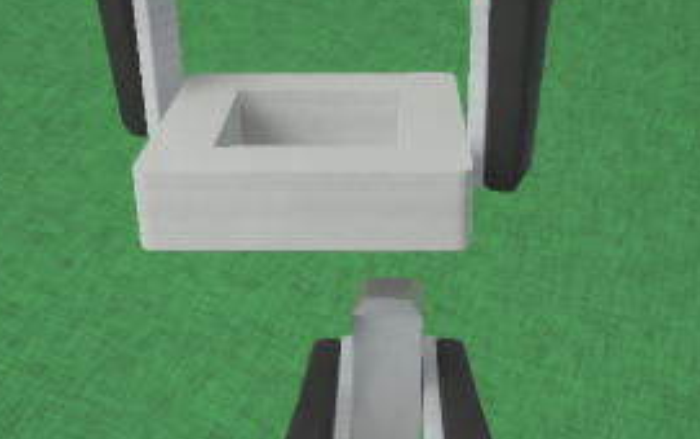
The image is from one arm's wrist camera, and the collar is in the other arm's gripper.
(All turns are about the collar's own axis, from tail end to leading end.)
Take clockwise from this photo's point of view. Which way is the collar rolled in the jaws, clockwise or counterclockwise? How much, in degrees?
counterclockwise, 21.9°

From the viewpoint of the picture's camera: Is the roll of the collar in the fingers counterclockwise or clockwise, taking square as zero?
counterclockwise
